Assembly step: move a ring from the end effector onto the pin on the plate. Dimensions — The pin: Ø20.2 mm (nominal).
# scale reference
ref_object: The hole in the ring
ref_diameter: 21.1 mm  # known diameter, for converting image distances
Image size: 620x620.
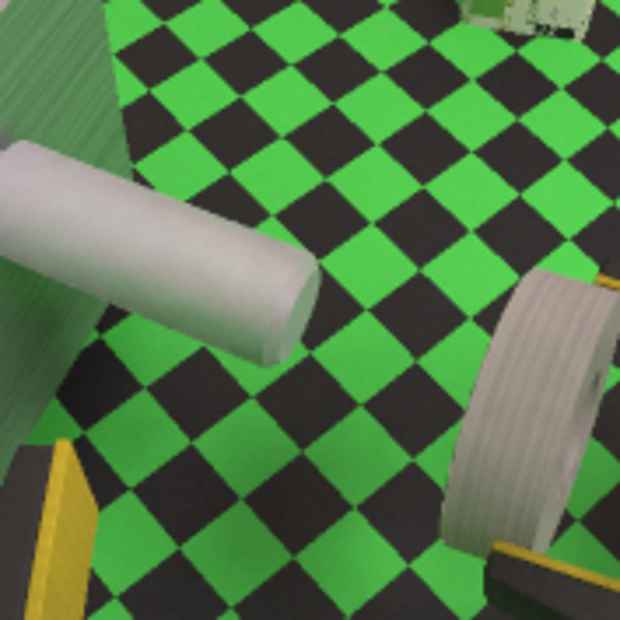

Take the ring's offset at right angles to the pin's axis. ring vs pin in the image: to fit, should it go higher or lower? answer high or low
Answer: high
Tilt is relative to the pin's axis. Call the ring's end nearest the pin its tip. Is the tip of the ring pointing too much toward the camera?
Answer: No
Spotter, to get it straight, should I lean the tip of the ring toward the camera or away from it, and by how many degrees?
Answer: Toward the camera, 8°
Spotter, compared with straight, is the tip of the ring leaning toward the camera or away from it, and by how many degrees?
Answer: Away from the camera, 8°
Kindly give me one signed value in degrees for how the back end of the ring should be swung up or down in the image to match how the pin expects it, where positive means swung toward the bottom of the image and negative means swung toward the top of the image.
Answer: +4°
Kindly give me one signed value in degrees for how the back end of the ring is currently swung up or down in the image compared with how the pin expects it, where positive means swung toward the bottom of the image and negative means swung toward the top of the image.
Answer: -4°
